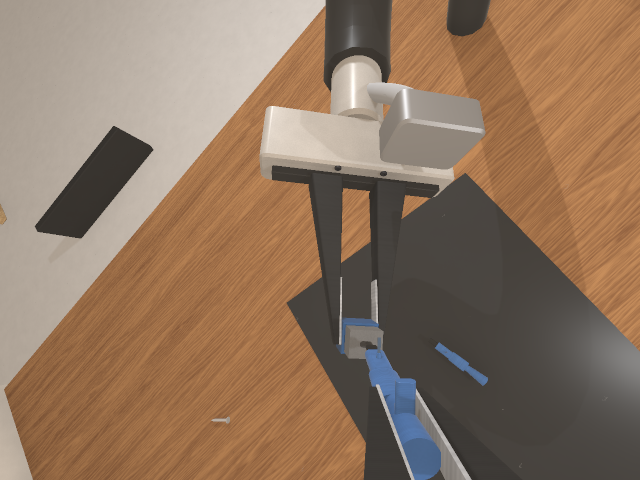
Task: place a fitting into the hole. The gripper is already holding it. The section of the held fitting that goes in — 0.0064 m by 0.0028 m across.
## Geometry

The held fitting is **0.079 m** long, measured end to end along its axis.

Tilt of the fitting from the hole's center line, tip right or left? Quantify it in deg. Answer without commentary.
Right, 8 degrees
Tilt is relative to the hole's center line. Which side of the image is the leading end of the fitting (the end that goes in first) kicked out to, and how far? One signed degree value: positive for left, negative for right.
-8°
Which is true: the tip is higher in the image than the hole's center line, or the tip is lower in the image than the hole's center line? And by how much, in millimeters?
Lower, 0.5 mm
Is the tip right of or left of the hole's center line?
Right
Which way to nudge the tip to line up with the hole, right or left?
Left
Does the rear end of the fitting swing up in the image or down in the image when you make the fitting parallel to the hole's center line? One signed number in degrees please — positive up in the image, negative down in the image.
5
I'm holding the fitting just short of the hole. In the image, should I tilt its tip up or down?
Down
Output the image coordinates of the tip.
(371, 347)
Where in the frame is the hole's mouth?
(366, 344)
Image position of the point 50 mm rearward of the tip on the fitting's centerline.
(393, 398)
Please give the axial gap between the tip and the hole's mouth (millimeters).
3.2 mm
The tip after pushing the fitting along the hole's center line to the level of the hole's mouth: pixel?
(369, 345)
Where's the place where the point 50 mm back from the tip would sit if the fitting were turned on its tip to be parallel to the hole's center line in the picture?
(412, 385)
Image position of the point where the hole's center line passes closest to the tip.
(367, 346)
